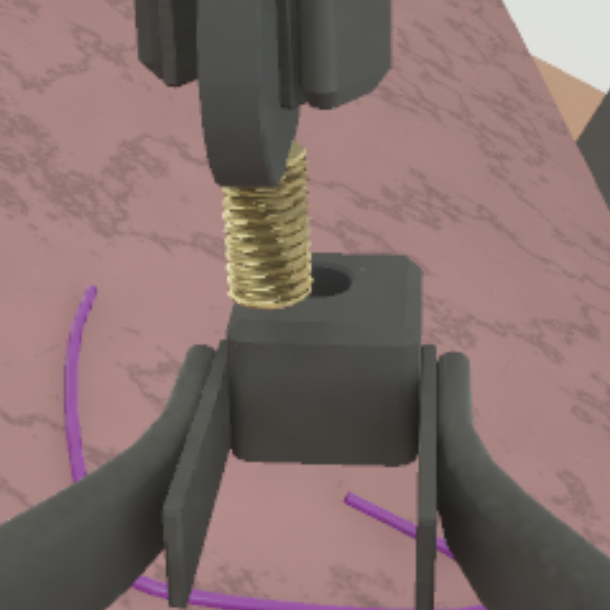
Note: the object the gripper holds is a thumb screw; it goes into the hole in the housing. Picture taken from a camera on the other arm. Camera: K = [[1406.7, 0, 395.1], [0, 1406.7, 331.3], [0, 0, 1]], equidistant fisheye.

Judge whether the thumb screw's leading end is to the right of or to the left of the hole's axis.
Left

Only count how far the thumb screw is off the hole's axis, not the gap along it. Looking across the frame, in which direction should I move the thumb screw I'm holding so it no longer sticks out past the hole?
To the right.

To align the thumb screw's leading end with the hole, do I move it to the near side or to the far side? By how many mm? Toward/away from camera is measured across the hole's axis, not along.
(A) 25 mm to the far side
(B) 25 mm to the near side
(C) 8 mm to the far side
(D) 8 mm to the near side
A

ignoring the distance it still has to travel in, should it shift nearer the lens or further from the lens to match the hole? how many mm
further from the lens, 25 mm

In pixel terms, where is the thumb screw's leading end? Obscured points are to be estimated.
(270, 292)

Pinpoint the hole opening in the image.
(313, 279)

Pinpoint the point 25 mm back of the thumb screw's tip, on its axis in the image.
(257, 32)

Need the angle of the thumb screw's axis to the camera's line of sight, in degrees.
65°

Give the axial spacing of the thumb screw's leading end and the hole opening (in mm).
10 mm

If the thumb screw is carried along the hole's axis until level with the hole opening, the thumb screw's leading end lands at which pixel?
(273, 389)

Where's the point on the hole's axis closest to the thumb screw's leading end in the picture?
(312, 193)

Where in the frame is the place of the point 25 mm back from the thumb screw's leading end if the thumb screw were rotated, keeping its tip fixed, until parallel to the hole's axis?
(265, 33)
